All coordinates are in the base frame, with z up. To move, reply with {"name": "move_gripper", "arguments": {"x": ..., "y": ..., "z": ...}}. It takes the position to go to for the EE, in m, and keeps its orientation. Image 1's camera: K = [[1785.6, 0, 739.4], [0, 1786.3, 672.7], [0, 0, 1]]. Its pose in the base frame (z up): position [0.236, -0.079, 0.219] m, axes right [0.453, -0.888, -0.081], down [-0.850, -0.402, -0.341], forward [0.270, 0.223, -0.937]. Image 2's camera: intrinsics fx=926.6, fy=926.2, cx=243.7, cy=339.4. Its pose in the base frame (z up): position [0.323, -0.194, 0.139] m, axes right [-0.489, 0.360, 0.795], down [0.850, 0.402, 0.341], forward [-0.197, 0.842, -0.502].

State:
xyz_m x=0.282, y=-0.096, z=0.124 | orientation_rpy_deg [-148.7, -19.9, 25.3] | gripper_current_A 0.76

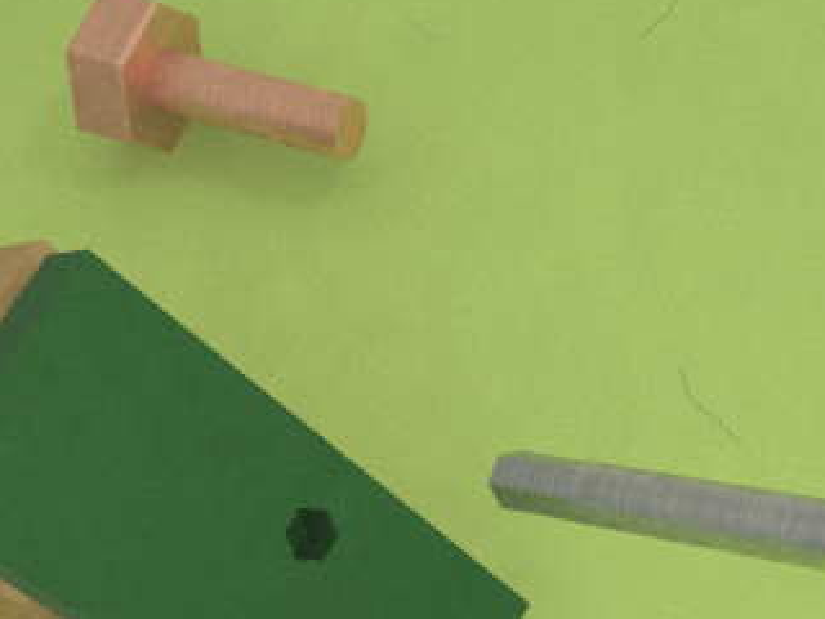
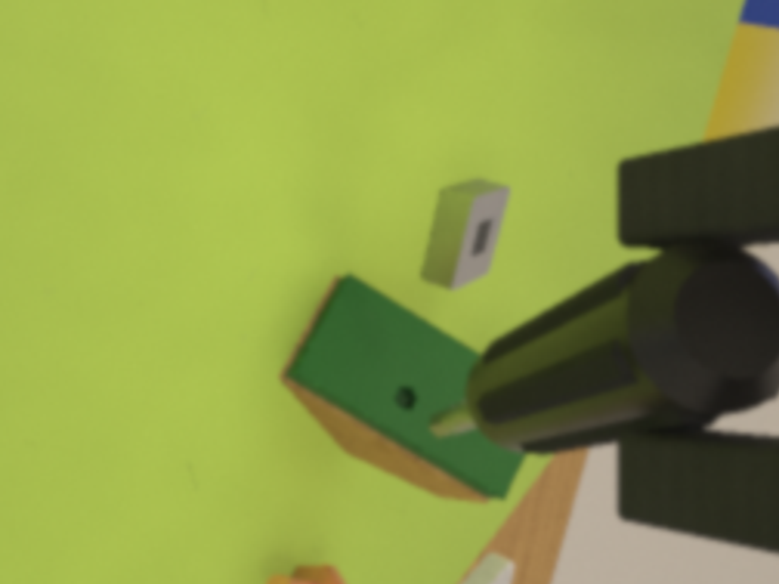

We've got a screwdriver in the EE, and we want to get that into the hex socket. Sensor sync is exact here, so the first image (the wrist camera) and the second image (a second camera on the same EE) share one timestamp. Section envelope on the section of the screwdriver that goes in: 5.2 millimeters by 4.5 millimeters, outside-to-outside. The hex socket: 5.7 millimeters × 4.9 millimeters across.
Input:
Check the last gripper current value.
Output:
0.76 A
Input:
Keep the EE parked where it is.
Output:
{"name": "move_gripper", "arguments": {"x": 0.282, "y": -0.096, "z": 0.124}}
